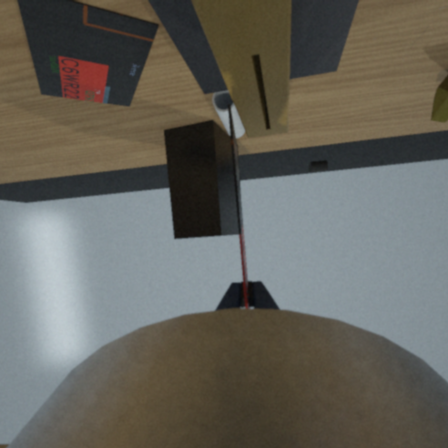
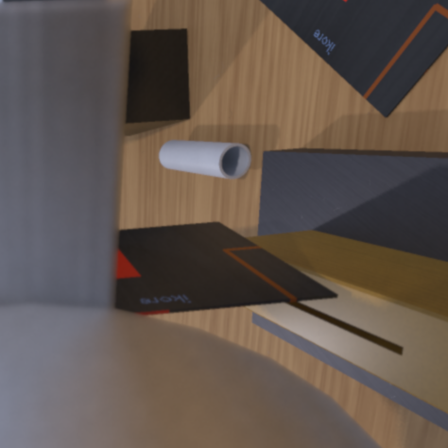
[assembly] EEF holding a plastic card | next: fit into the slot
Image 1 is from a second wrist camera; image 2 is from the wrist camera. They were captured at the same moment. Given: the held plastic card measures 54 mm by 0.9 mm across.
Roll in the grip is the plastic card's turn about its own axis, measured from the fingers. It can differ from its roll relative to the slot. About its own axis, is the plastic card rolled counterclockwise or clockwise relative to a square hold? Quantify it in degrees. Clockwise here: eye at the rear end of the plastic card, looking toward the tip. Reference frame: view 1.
0 degrees
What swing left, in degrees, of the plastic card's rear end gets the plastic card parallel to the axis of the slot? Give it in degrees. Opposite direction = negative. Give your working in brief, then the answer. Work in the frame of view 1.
Tip at (233, 126)
50 mm back along its center line: (243, 251)
If it were straight, that would be at (241, 253)
The difference has a component of 1.8 px right
At about 2.34 px/mm, that's 1.8 / 2.34 = 0.8 mm
Its rear end leans asin(0.8 / 50) = 1° that way, so its tip points left
Final answer: 1
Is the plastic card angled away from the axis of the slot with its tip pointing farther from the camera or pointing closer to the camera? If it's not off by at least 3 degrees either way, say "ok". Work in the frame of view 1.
closer
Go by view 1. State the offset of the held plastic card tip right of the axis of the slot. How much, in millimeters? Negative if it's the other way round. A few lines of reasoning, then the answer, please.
Tip at (233, 126), slot at (263, 102)
Gap along the axis ≈ 3.0 mm
Pushed straight in, it lands at (232, 118)
Its miss has a component of 31.9 px left
Scale that way ≈ 2.7 px/mm
Offset = 31.9 / 2.7 = 11.8 mm
Final answer: -11.8
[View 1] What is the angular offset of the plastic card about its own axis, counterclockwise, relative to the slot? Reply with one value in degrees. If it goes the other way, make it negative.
-7
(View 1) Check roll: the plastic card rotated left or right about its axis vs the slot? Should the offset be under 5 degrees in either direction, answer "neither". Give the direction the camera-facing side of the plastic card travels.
right
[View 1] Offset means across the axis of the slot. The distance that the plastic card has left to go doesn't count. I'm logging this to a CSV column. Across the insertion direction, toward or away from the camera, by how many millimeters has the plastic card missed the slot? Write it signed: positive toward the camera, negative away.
-11.3
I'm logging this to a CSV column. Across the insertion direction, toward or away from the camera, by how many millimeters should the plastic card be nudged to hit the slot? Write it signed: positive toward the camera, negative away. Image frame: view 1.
11.3
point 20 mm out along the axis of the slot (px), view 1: (266, 161)
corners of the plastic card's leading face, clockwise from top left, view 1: (227, 105), (230, 105), (236, 140), (234, 140)
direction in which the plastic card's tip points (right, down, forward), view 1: [-0.09, -0.97, -0.24]
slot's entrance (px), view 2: (300, 306)
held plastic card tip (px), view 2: (267, 252)
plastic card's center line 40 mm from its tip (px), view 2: (127, 264)
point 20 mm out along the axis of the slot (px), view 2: (233, 315)
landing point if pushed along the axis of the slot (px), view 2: (276, 251)
